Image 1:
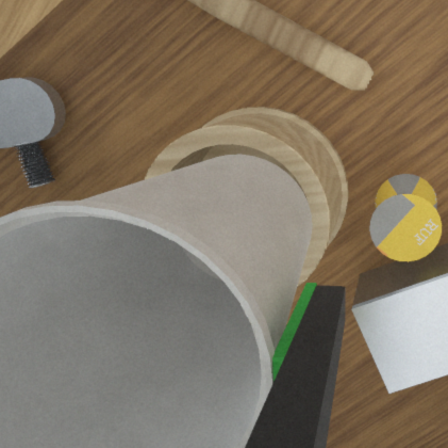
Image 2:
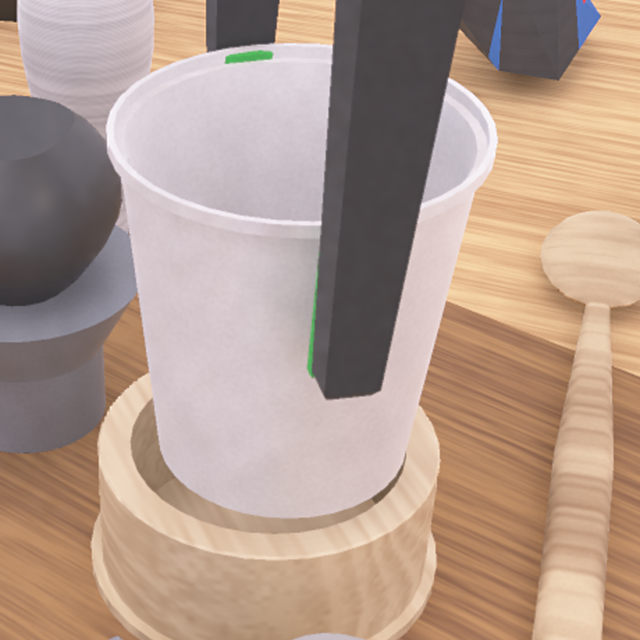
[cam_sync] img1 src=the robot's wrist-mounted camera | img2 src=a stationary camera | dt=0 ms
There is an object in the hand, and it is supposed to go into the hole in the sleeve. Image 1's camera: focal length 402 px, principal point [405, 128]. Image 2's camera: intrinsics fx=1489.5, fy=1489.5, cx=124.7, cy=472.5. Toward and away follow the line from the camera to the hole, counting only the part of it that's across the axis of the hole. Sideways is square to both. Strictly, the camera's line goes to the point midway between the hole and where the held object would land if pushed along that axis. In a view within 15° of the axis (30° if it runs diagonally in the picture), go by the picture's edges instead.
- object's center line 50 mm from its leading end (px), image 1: [128, 339]
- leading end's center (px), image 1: [242, 222]
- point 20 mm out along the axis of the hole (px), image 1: [201, 250]
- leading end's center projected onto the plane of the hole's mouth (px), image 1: [248, 216]
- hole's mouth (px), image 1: [234, 219]
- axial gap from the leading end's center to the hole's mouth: 4 mm
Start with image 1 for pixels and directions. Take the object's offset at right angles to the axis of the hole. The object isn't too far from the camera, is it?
No, it isn't.
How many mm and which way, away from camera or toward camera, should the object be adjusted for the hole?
4 mm away from the camera.
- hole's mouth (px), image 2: [267, 441]
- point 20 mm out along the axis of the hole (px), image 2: [272, 347]
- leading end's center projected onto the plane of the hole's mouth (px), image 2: [280, 456]
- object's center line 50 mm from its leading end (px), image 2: [296, 174]
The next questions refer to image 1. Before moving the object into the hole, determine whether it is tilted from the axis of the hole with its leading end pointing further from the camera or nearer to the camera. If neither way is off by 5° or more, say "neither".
neither
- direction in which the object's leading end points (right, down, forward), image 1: [0.00, -0.18, 0.98]
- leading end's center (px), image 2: [281, 436]
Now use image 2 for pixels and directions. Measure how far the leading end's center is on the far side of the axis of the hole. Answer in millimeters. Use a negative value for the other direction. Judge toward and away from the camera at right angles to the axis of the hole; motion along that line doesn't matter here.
-4
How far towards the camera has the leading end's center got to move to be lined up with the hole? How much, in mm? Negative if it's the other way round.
-4
